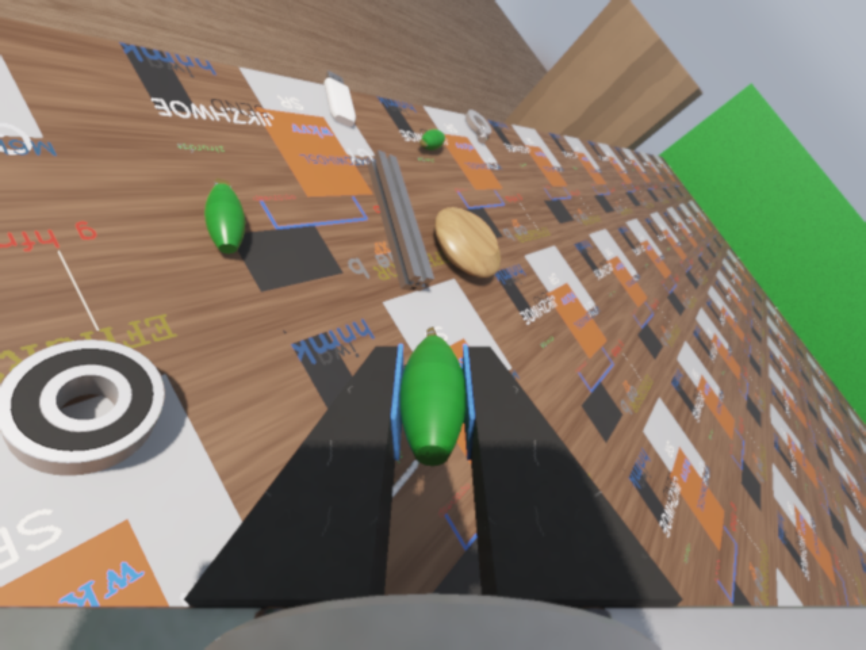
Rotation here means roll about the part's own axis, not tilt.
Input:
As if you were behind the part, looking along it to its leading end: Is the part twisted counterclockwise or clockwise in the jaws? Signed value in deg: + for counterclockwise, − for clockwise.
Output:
18
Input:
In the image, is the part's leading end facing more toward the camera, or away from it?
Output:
Away
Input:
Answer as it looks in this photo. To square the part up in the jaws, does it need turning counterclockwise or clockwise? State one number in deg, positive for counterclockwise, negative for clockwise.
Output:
-18
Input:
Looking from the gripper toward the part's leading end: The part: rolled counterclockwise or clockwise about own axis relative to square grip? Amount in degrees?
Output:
18° counterclockwise
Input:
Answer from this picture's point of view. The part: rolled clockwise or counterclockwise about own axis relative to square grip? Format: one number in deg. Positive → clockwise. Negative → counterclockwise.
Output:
-18
